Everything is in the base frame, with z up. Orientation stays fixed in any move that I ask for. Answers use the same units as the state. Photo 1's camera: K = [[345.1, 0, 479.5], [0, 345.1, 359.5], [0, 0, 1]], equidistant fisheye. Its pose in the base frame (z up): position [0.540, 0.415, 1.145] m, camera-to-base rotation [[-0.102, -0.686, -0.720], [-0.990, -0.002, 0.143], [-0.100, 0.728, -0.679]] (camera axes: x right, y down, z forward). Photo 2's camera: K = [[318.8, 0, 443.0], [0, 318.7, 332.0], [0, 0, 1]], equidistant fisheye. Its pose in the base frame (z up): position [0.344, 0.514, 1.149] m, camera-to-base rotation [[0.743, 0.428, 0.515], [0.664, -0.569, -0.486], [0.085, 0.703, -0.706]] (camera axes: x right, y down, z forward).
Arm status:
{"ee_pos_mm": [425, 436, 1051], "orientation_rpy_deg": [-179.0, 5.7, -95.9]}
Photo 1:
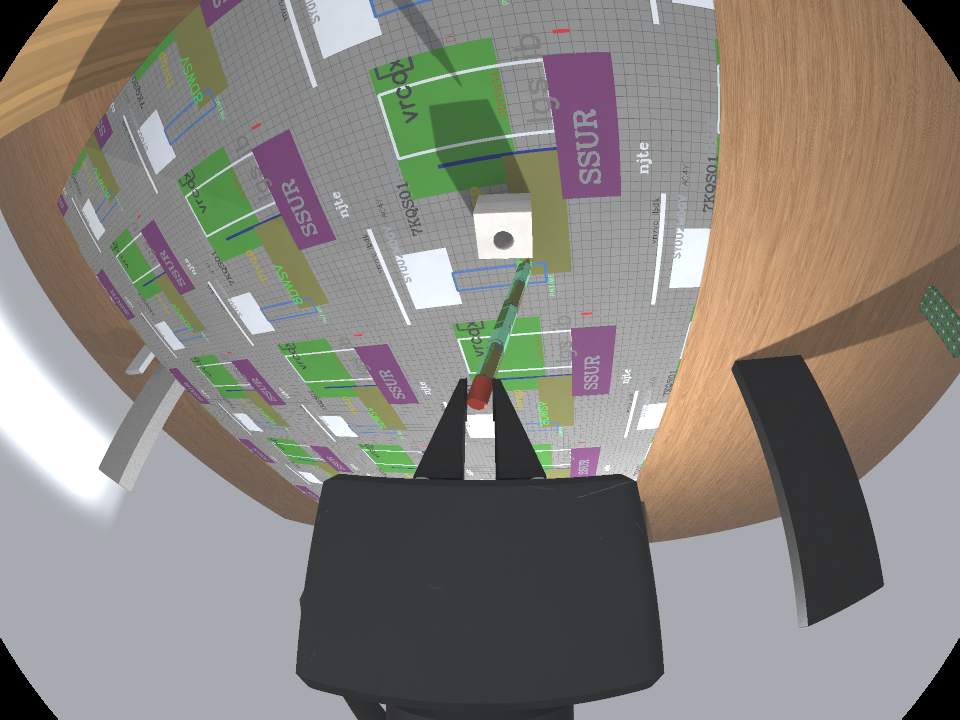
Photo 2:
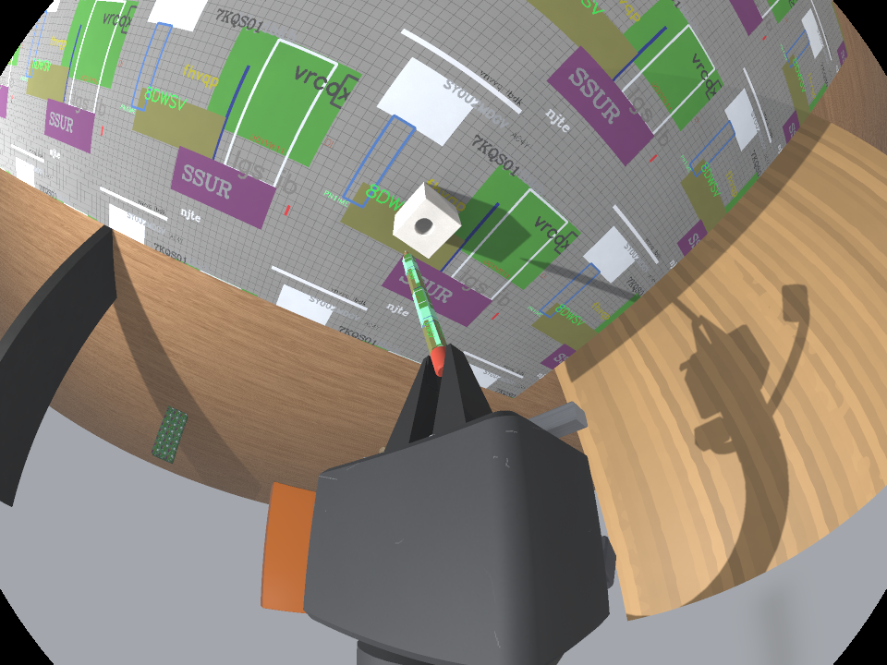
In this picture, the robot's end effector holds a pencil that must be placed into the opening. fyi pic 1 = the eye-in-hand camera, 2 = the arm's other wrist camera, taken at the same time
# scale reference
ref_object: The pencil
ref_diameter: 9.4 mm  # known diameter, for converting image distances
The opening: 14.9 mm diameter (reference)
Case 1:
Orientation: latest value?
[-179.0, 5.7, -95.9]
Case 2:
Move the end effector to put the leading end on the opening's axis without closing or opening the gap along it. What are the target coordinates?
[430, 454, 1051]
